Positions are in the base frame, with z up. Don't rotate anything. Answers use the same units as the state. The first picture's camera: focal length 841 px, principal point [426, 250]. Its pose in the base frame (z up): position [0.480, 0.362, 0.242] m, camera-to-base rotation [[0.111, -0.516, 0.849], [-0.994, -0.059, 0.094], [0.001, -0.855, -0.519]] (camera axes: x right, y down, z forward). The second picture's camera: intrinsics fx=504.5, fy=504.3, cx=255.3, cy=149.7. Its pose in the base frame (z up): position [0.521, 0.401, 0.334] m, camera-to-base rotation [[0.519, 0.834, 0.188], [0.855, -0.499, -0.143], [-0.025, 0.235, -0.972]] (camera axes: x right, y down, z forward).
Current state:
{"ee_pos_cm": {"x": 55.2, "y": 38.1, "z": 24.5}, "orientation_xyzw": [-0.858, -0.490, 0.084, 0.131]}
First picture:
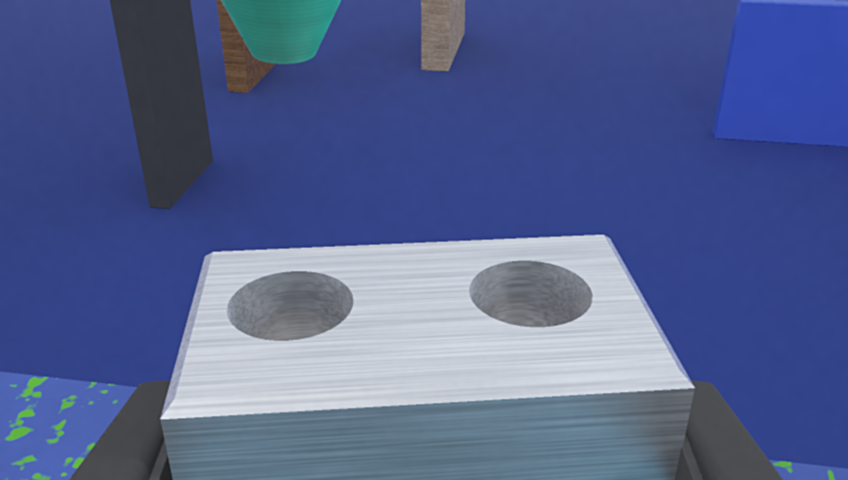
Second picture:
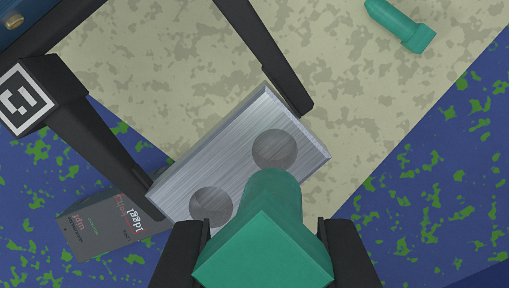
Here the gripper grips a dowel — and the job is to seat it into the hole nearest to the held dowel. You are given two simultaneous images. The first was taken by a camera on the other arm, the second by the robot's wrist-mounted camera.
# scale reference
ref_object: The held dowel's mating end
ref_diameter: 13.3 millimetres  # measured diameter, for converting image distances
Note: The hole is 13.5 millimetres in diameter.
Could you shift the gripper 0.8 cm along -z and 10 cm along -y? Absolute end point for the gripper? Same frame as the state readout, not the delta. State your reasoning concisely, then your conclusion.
Now at {"x": 55.2, "y": 38.1, "z": 24.5}
Move by {"x": 0.0, "y": -10.0, "z": -0.8}
x: 55.2 + 0.0 = 55.2
y: 38.1 - 10.0 = 28.1
z: 24.5 - 0.8 = 23.7
Answer: {"x": 55.2, "y": 28.1, "z": 23.7}
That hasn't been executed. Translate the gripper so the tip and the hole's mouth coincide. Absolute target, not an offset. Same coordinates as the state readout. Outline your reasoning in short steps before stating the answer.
Now at {"x": 55.2, "y": 38.1, "z": 24.5}
Move by {"x": -0.1, "y": 0.1, "z": -2.7}
x: 55.2 - 0.1 = 55.1
y: 38.1 + 0.1 = 38.2
z: 24.5 - 2.7 = 21.8
Answer: {"x": 55.1, "y": 38.2, "z": 21.8}
